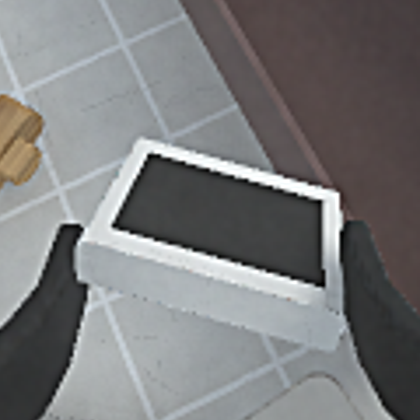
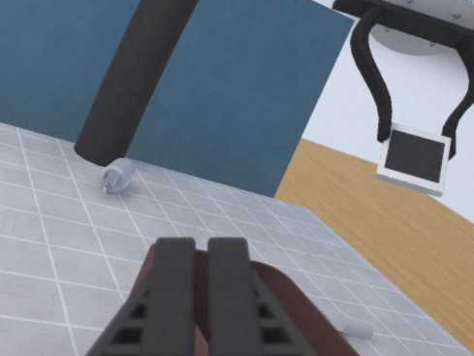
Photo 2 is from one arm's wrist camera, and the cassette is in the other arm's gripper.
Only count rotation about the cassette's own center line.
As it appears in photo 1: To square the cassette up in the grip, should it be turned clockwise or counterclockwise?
counterclockwise
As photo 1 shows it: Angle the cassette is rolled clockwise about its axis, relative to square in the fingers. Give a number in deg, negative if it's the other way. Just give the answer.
15
